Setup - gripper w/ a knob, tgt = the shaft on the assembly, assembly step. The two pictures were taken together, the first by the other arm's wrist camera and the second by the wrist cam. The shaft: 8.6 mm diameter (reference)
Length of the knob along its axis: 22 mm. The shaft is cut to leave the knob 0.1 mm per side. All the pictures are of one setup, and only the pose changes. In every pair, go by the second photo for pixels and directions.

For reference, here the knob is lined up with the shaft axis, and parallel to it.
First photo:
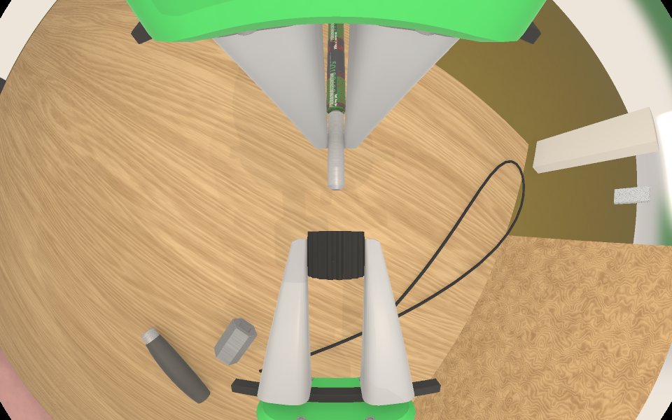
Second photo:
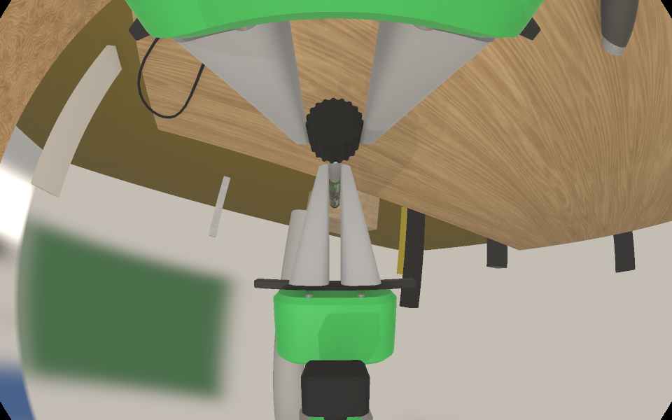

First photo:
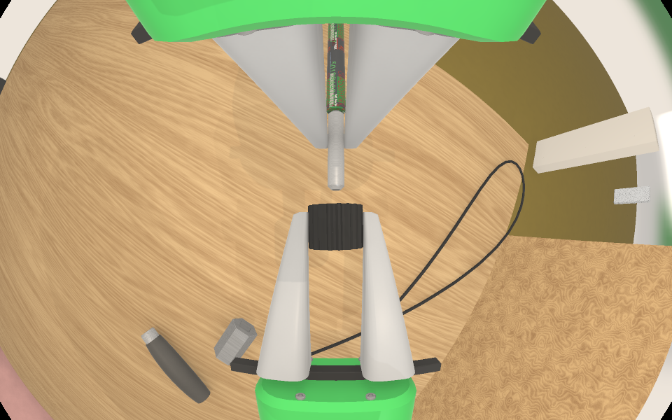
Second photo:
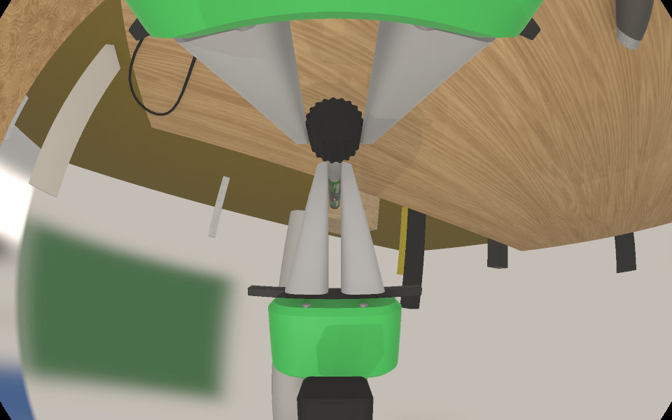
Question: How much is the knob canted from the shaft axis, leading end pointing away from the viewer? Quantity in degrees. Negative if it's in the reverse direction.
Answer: -3
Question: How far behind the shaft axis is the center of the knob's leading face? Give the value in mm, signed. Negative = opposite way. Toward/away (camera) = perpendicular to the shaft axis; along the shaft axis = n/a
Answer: 3.8
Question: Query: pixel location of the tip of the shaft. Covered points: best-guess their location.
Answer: [334, 152]
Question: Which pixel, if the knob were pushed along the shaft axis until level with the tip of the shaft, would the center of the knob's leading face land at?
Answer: [334, 147]
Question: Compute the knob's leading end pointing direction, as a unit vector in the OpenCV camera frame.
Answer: [0.01, 0.25, 0.97]

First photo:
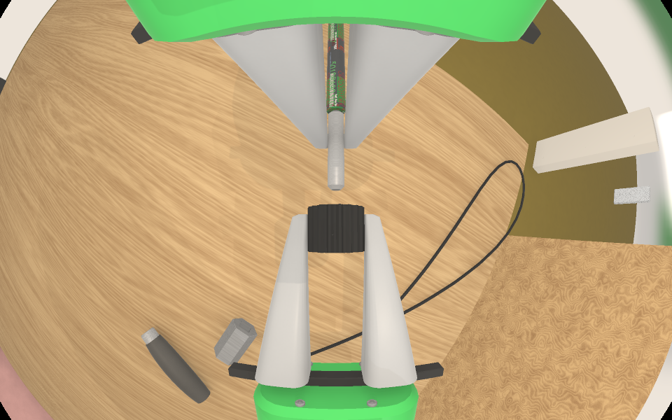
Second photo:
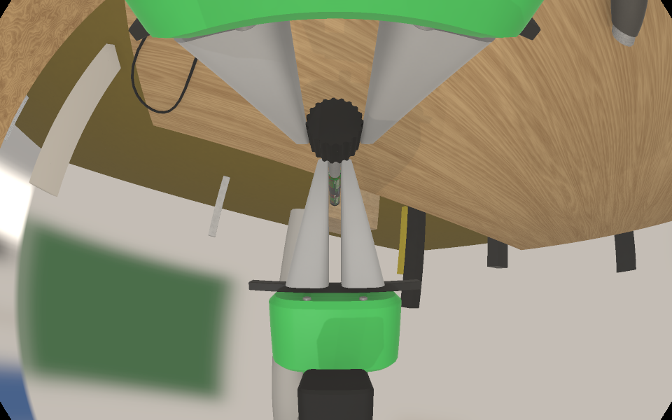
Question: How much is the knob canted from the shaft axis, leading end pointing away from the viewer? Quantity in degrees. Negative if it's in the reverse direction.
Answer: 0
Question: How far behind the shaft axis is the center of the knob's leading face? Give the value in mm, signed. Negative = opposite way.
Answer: 0.1
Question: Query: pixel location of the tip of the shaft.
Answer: [334, 148]
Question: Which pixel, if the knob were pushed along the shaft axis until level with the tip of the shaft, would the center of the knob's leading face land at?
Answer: [334, 147]
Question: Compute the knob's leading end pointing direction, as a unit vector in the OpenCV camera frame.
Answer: [0.00, 0.20, 0.98]

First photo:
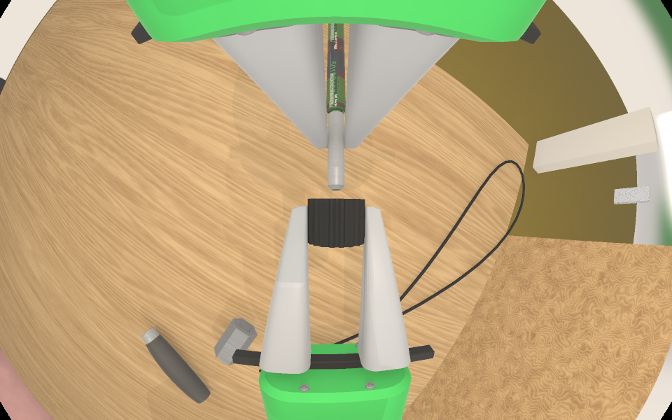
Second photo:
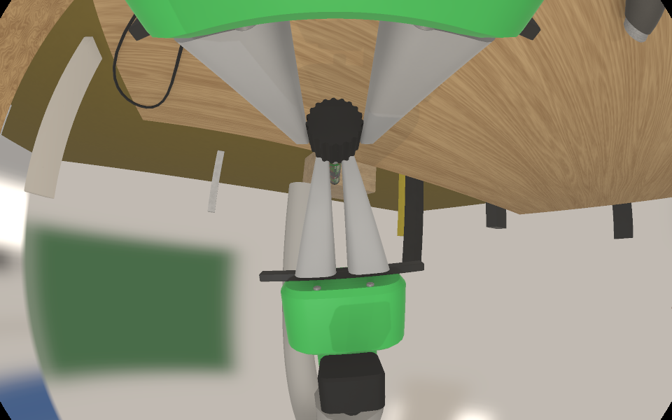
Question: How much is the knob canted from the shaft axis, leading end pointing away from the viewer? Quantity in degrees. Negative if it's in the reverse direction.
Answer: -9
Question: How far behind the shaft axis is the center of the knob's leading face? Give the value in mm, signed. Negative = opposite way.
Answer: -2.3
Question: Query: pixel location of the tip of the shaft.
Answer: [334, 140]
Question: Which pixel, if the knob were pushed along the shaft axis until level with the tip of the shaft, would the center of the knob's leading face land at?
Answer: [334, 143]
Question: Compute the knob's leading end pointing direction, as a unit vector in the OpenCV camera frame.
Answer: [0.00, 0.20, 0.98]

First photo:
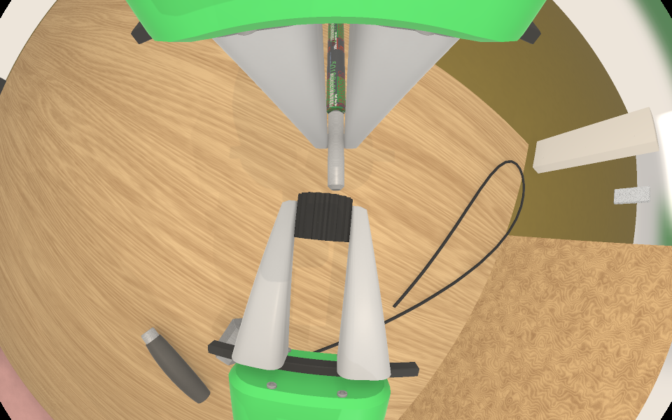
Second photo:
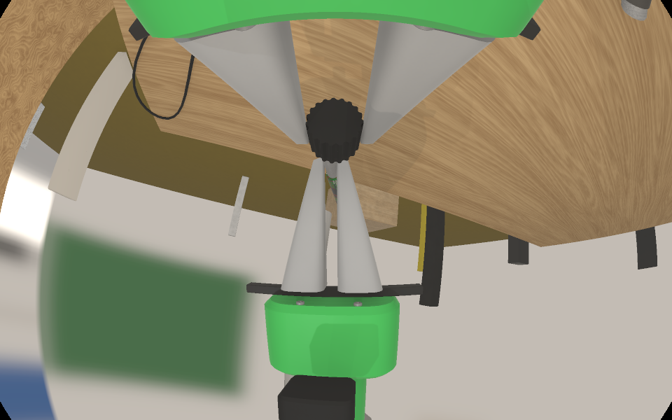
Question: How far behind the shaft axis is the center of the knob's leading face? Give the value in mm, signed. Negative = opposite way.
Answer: 1.3
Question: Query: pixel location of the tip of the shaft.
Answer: [325, 147]
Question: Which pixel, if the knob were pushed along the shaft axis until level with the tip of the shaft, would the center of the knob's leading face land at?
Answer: [335, 143]
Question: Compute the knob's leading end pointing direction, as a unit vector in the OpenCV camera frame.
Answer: [0.00, 0.20, 0.98]
